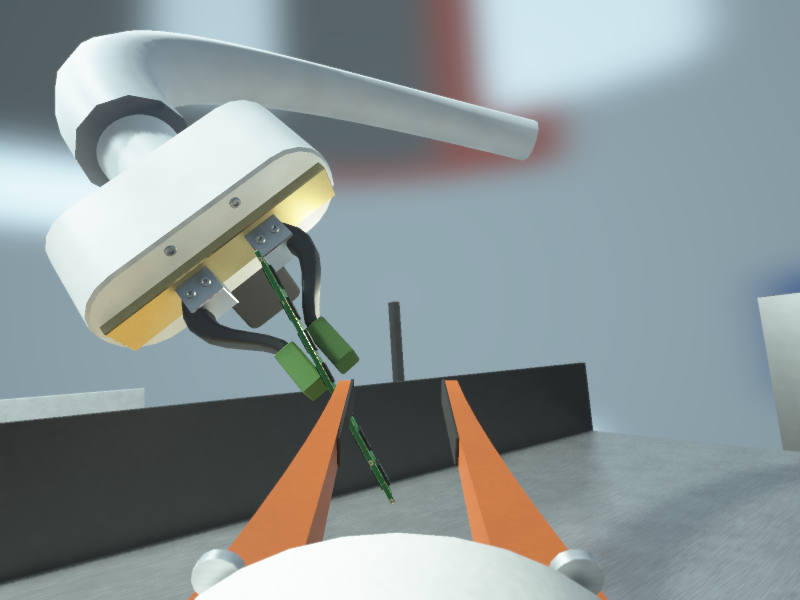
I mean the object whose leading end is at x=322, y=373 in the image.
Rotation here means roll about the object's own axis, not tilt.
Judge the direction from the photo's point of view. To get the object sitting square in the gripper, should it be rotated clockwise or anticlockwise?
anticlockwise
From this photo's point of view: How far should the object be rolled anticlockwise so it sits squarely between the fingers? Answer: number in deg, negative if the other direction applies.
12
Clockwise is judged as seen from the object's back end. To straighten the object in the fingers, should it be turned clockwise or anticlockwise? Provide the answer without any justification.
clockwise
